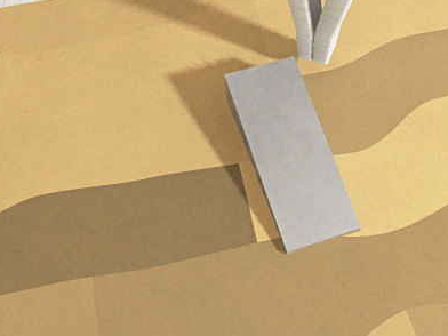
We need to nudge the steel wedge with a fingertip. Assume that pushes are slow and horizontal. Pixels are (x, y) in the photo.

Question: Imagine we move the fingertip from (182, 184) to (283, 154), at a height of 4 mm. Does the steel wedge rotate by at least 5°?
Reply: Yes

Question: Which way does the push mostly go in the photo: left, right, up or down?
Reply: right
